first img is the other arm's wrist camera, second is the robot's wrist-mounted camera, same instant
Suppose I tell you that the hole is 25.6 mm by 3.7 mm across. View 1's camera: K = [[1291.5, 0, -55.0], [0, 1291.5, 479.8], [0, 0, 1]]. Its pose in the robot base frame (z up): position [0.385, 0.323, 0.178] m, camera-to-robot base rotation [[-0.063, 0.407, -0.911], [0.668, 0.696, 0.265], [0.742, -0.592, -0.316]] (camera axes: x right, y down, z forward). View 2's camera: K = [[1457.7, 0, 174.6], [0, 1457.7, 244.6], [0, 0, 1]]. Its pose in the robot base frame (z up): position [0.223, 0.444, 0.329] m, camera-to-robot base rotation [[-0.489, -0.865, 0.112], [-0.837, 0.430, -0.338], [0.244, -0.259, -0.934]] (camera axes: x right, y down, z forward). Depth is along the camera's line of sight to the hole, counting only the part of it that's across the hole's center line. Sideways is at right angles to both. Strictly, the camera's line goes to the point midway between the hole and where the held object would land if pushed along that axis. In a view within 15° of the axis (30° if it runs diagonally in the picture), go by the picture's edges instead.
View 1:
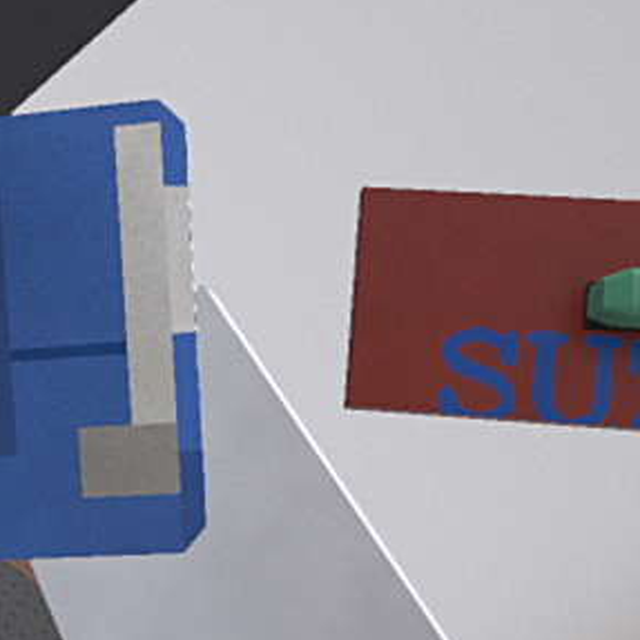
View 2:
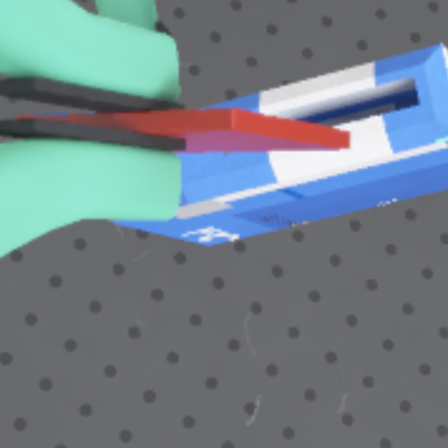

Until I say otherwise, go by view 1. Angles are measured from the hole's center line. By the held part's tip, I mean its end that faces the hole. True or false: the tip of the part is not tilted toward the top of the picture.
False

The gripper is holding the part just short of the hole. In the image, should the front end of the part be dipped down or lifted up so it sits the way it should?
down

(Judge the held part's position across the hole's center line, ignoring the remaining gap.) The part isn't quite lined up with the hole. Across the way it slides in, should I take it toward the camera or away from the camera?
toward

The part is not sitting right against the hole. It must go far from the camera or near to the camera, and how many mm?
Near to the camera, by 4 mm.

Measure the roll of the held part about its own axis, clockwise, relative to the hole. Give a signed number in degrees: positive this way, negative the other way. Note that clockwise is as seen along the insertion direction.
13.7

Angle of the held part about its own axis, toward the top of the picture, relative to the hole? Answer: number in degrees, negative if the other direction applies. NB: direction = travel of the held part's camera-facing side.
13.7

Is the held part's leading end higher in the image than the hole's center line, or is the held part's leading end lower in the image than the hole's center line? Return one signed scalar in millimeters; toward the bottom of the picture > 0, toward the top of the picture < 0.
5

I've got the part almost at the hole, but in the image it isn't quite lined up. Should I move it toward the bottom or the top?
top

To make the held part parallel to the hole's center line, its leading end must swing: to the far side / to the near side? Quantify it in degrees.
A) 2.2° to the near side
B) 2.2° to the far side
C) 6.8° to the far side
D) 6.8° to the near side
B

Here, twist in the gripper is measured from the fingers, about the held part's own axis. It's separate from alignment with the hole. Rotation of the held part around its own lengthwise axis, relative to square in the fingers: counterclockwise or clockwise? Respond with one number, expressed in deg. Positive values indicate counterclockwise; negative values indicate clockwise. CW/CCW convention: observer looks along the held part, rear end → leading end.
-1.8
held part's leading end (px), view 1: [352, 297]
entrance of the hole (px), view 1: [192, 264]
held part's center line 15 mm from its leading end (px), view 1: [499, 306]
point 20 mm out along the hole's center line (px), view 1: [389, 248]
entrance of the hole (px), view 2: [317, 116]
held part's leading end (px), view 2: [252, 142]
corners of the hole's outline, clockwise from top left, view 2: [218, 127], [413, 76], [420, 104], [224, 155]
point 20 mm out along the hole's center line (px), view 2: [275, 89]
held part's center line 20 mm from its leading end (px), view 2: [174, 131]
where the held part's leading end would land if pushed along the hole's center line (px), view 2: [288, 160]
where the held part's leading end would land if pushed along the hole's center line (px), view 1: [195, 309]

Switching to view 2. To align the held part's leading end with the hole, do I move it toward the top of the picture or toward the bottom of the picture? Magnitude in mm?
7 mm up

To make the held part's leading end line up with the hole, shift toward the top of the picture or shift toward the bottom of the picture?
up

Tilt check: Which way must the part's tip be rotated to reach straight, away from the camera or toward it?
The tip must be rotated 4.4° away from the camera.
